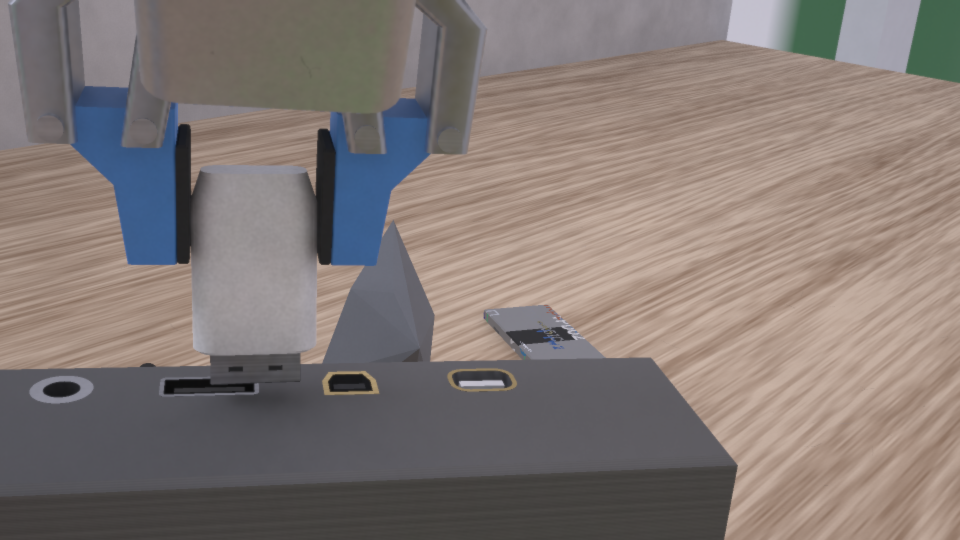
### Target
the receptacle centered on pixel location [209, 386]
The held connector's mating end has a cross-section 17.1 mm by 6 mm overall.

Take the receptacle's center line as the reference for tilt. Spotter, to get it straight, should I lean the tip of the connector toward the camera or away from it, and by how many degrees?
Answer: Away from the camera, 5°

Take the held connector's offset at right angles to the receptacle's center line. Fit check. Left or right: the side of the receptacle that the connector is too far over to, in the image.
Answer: Right

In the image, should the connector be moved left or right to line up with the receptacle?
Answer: Left

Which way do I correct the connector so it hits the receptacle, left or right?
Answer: left

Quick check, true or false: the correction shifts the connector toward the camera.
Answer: False

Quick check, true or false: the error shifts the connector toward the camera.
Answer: True

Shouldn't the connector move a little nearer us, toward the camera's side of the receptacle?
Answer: No
